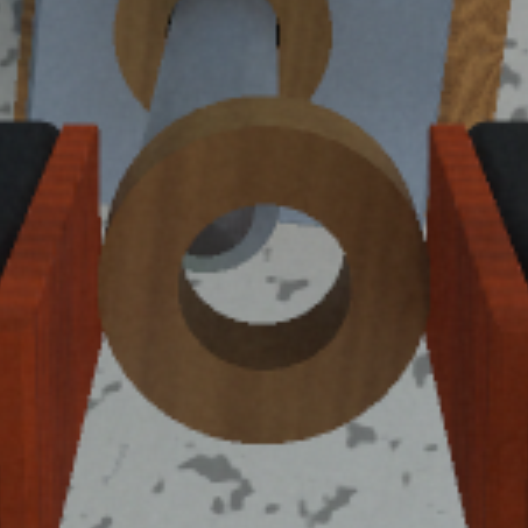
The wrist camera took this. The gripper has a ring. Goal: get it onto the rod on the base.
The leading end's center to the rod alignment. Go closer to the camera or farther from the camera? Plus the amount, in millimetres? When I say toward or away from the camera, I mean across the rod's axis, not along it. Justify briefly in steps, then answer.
Leading end at (262, 246), rod at (204, 209)
Gap along the axis ≈ 1.9 mm
Pushed straight on, it lands at (262, 237)
Its miss has a component of 24.7 px farther from the camera
Scale that way ≈ 15.53 px/mm
Offset = 24.7 / 15.53 = 1.6 mm
So: 1.6 mm closer

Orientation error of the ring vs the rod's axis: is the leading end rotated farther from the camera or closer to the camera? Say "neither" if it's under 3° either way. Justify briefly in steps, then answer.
Leading end at (262, 246)
10 mm back along its center line: (265, 302)
If it were straight, that would be at (261, 302)
The difference has a component of 0.1 px closer to the camera
At about 17.01 px/mm, that's 0.1 / 17.01 = 0.0 mm
Its tail end leans asin(0.0 / 10) = 0° that way
So: neither

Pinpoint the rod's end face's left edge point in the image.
(154, 206)

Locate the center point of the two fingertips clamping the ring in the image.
(263, 232)

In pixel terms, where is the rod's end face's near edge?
(206, 160)

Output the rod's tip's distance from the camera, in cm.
12.0 cm

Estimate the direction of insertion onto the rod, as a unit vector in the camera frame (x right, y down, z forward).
[0.00, -0.22, 0.98]
